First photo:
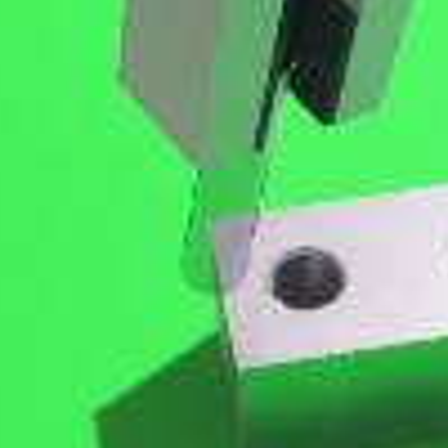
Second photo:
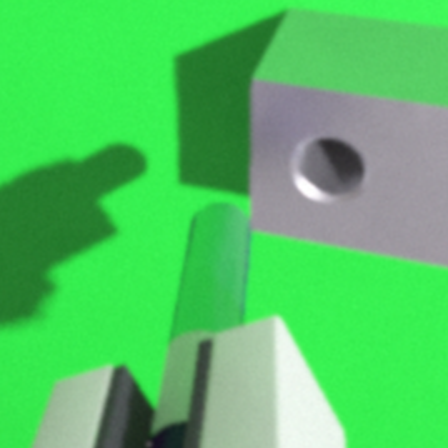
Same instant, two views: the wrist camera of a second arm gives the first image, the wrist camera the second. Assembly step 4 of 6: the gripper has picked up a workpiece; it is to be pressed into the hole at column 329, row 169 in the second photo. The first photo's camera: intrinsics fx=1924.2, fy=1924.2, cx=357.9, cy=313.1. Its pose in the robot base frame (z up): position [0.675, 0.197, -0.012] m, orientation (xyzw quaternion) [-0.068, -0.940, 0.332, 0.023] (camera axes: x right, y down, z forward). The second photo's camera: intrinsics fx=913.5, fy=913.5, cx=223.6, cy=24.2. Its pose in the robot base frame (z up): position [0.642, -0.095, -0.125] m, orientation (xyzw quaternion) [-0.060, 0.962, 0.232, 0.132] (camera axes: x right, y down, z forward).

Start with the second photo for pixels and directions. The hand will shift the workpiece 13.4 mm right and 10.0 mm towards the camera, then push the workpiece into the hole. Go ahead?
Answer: No. Tilt the workpiece's tail end 11° left and 5° away from the camera, pivoting on its tip. Then make that move, and guide it straight in.
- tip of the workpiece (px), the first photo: (212, 273)
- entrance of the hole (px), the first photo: (305, 278)
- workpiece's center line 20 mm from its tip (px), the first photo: (230, 181)
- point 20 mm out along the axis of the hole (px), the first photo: (302, 195)
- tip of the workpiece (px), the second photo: (221, 224)
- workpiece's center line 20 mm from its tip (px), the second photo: (210, 310)
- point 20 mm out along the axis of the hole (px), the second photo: (305, 245)
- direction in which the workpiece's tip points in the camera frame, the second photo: [0.08, -0.42, 0.90]
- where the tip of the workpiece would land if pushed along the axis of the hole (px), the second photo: (240, 183)
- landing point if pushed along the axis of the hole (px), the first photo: (216, 321)
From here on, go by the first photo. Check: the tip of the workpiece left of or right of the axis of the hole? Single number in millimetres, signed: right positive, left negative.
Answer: -14.8
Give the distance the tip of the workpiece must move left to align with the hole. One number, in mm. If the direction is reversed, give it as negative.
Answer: -14.8
